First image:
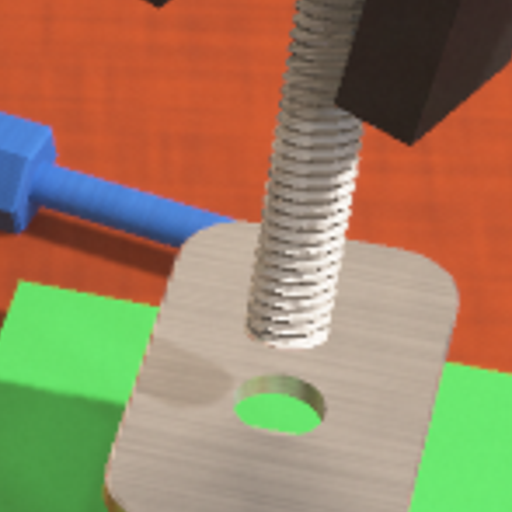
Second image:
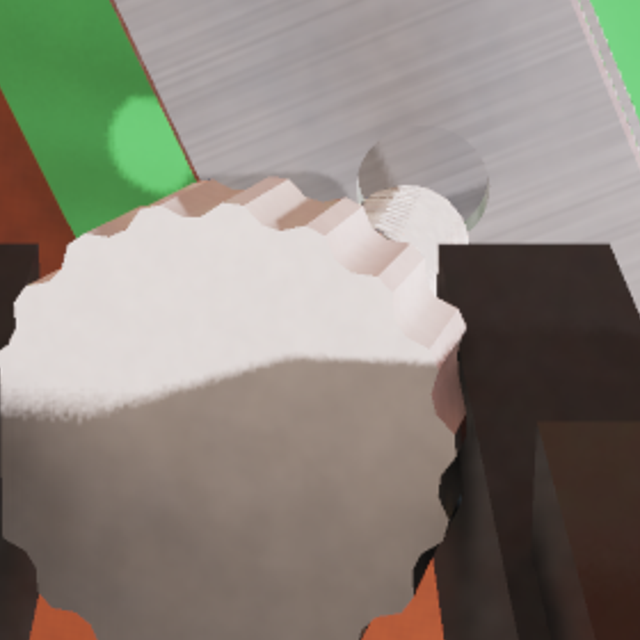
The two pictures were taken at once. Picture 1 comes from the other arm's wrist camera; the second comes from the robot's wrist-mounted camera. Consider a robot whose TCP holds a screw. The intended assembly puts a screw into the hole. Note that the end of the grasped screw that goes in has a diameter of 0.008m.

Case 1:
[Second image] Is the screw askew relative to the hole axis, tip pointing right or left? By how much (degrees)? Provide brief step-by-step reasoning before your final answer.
Tip at (408, 245)
30 mm back along its center line: (300, 355)
If it were straight, that would be at (401, 497)
The difference has a component of 103.5 px left
At about 21.29 px/mm, that's 103.5 / 21.29 = 4.9 mm
Its rear end leans asin(4.9 / 30) = 9° that way, so its tip points right
=> 9 deg right
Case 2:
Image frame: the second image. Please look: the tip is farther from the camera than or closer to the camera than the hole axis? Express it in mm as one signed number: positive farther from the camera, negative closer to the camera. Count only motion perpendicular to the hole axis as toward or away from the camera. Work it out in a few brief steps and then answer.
The second image: tip at (408, 245), hole at (422, 187)
The first image: tip at (284, 333), hole at (279, 404)
Let g be the gap along the axis, d the offset away from the second image's camera, and s the offset to the right in the second image
s ≈ -0.8 mm
In the second image it looks 3.6 mm out along the axis: 0.37 g + 0.93 d + 0.01 s = 3.6
In the first image it looks 6.5 mm out along the axis: 0.76 g - 0.58 d - 0.28 s = 6.5
Solving: g = 8.6 mm, d = 0.5 mm
=> 0.5
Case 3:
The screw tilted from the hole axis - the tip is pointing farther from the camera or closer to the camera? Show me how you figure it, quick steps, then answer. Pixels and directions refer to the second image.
Tip at (408, 245)
30 mm back along its center line: (300, 355)
If it were straight, that would be at (401, 497)
The difference has a component of 126.5 px closer to the camera
At about 19.02 px/mm, that's 126.5 / 19.02 = 6.7 mm
Its rear end leans asin(6.7 / 30) = 13° that way, so its tip points farther from the camera
=> Farther
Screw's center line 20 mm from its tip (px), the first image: (319, 126)
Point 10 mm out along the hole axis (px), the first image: (298, 323)
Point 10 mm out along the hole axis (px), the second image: (422, 247)
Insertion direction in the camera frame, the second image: [0.08, -0.30, 0.95]
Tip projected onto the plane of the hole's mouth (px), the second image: (410, 194)
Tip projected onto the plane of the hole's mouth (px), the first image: (269, 403)
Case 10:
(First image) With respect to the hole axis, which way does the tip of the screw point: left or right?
Right
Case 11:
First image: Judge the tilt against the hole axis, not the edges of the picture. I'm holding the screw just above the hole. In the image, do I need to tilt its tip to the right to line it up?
No
